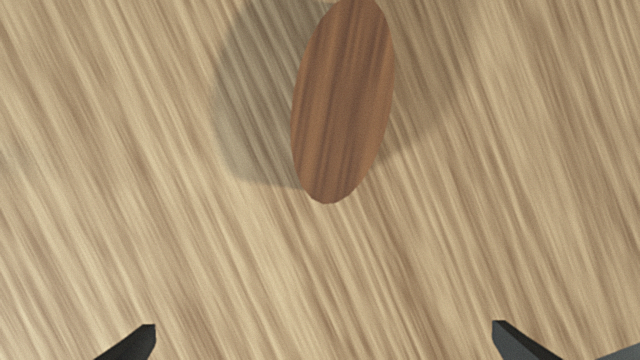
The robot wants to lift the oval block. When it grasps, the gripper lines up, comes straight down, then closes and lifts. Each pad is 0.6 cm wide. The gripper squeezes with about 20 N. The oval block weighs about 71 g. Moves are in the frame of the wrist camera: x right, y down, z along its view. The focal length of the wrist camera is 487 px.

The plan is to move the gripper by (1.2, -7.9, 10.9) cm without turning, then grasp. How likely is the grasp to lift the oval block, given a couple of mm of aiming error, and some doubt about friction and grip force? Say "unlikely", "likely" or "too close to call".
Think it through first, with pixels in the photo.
Open fingertips: (254, 104) and (438, 102)
Their height above the table: 2.0 cm
Way in: clear.
The fingers overlap it by 1.3 cm from their tips.
Width at the pads: 4.7 cm
Once gripped, the pads press on it about 5° from head-on.
Weight: about 71 g
Center of mass: (340, 102), 0.1 cm horizontally from the middle of where it's gripped
The pads can hold that.
Answer: likely
